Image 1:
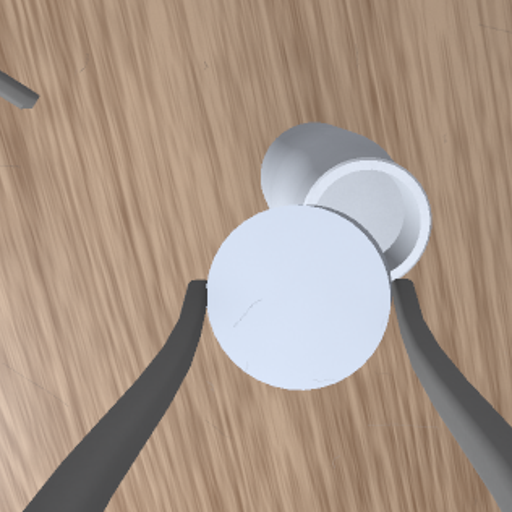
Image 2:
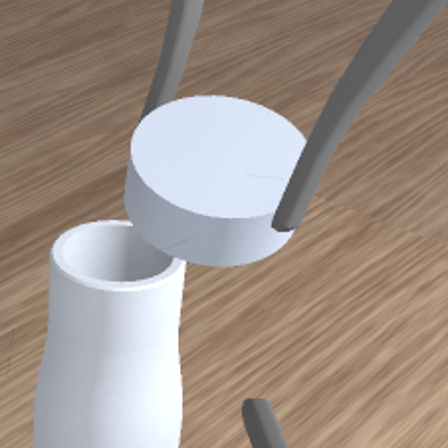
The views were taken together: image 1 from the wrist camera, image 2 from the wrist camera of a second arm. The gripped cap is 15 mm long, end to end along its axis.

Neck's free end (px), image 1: (366, 224)
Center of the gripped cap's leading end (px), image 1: (305, 290)
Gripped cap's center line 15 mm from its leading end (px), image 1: (296, 298)
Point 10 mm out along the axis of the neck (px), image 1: (374, 231)
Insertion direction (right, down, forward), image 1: [-0.07, -0.22, 0.97]
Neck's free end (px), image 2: (117, 252)
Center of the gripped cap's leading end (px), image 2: (210, 203)
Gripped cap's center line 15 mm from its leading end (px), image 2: (221, 155)
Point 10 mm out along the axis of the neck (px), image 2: (120, 217)
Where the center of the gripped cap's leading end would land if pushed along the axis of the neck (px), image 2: (202, 268)
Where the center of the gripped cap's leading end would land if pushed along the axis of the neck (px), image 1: (298, 273)
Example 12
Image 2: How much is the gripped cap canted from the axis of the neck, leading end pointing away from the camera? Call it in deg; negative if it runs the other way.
16
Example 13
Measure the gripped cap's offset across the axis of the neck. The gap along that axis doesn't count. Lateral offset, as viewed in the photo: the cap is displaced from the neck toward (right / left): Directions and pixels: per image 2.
Right
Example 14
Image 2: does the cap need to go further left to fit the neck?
yes
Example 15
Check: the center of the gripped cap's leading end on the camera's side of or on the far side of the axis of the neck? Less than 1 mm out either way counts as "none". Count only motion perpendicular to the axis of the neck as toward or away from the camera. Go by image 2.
Camera's side
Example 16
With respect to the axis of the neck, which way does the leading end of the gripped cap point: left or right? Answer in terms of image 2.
Left
